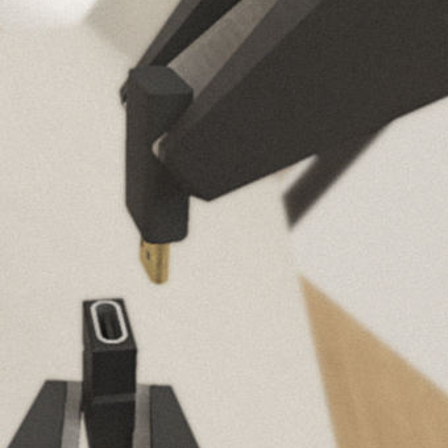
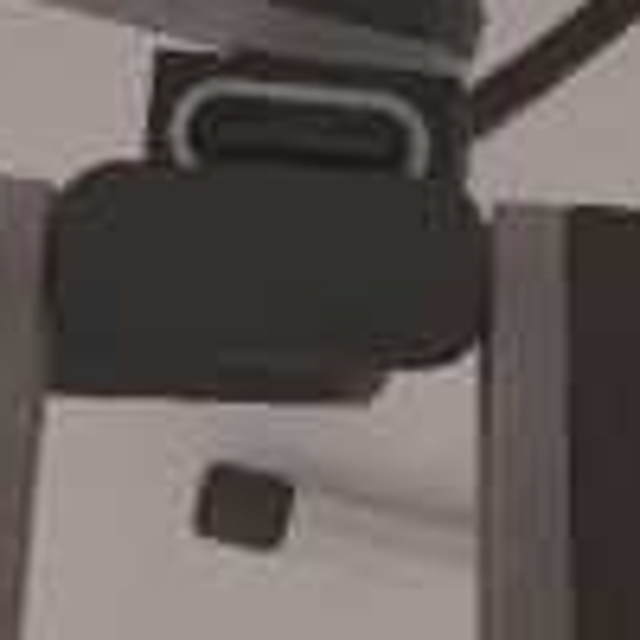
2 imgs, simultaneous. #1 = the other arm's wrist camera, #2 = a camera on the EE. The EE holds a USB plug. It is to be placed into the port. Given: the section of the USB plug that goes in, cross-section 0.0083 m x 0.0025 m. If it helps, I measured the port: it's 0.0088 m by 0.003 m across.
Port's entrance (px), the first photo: (108, 321)
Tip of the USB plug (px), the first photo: (153, 270)
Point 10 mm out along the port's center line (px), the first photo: (109, 258)
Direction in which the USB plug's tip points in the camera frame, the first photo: [0.00, 0.87, 0.49]
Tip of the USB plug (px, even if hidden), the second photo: (267, 285)
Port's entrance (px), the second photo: (299, 139)
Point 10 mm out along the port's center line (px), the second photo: (280, 119)
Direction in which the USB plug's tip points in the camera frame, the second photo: [-0.01, 0.17, 0.99]
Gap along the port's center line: 7.8 mm
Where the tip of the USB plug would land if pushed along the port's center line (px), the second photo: (282, 292)
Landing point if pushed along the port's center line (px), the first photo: (150, 318)

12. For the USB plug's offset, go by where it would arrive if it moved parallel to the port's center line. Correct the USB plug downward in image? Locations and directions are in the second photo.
No

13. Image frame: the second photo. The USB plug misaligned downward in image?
Yes

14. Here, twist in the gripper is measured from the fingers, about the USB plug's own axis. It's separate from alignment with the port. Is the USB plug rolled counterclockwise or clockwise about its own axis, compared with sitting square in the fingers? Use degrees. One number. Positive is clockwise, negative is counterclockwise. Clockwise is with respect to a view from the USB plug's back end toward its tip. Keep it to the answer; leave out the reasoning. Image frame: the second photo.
0

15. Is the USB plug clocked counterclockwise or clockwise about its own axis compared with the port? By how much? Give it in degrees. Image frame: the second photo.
Counterclockwise, 3°

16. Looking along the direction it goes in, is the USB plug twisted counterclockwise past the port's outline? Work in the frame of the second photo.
Yes.

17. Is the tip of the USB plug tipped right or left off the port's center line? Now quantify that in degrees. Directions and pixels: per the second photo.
Left, 4°

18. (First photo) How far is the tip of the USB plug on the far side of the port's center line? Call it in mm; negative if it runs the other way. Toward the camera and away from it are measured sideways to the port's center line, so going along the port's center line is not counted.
1.0

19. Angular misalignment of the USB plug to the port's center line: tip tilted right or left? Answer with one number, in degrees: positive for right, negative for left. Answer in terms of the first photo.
1
